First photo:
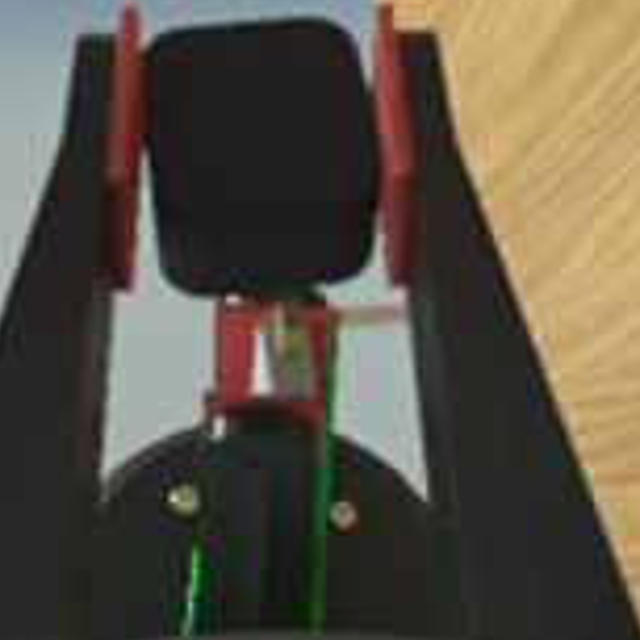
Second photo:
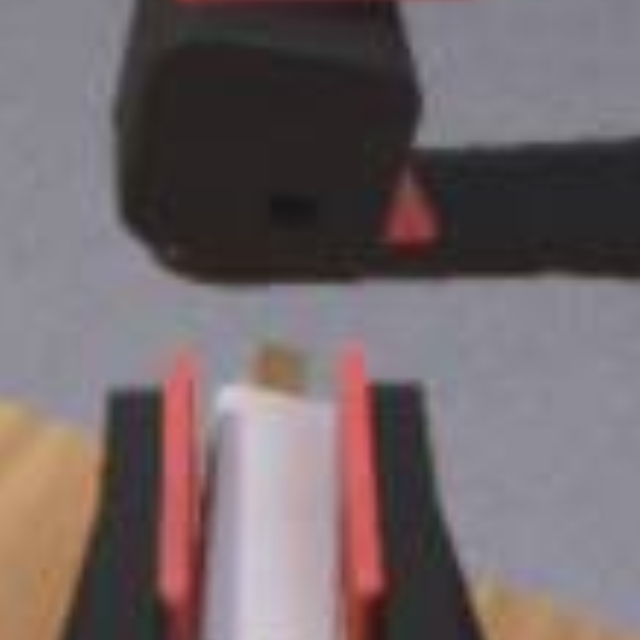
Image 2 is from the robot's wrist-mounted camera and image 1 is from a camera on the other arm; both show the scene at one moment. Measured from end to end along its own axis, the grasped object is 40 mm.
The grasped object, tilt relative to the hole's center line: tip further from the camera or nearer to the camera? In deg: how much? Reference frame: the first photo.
nearer, 7 degrees
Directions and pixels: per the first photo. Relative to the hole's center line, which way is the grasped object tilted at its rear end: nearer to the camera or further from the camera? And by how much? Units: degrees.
further, 7 degrees
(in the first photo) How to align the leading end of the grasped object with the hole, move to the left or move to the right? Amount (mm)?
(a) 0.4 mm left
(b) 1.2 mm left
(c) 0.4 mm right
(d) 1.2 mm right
d
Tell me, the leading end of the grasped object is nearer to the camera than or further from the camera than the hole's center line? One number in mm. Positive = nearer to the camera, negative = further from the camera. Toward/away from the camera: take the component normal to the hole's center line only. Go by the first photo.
-3.2
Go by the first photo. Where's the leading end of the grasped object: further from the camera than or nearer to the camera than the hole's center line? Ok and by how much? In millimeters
further, 3.2 mm
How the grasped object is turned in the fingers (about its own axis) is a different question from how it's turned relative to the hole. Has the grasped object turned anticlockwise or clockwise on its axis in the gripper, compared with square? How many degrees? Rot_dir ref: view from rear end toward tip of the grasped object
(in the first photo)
Hard to tell from this view: probably between 35 degrees clockwise and 5 degrees clockwise. A closer look or another angle would help.
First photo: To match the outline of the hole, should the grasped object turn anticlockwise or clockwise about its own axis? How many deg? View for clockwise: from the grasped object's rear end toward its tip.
Unclear from this view: somewhere between 21 degrees clockwise and 9 degrees anticlockwise. I'd look again from closer, or from another side.
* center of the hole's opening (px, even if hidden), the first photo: (307,220)
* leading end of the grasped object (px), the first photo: (291,315)
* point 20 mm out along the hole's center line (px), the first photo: (301,321)
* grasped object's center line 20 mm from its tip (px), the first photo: (281,383)
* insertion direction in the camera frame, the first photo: [0.03, -0.67, -0.74]
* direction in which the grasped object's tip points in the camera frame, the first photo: [0.07, -0.58, -0.81]
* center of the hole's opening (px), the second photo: (292,211)
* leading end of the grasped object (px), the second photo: (278,358)
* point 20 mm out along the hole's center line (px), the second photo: (312,342)
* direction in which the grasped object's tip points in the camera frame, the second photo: [0.02, -0.60, 0.80]
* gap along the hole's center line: 23.6 mm
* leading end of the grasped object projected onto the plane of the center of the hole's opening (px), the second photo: (257,201)
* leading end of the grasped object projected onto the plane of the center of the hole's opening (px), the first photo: (297,197)
